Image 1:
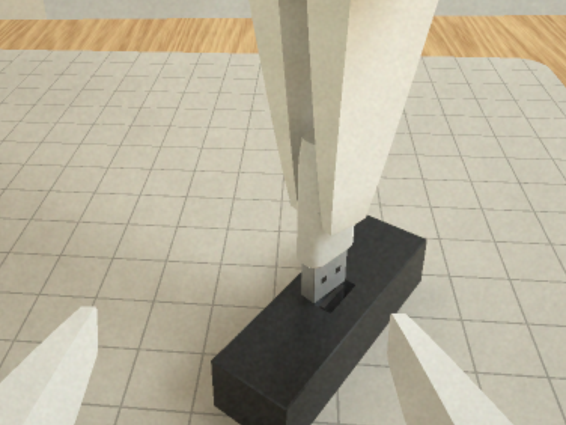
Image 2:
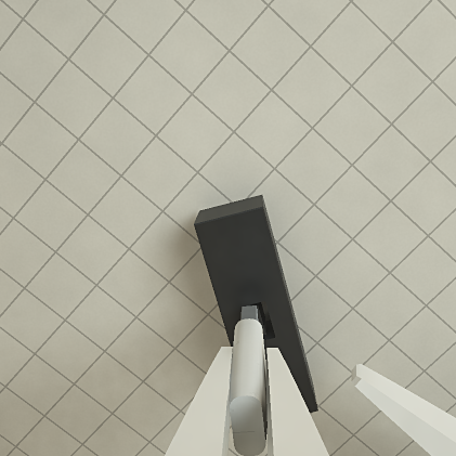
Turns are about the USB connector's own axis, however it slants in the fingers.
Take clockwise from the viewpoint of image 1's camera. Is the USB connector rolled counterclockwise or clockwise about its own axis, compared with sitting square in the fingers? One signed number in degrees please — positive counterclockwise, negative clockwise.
+7
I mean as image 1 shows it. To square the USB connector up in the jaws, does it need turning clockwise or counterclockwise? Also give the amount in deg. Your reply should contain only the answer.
7° clockwise
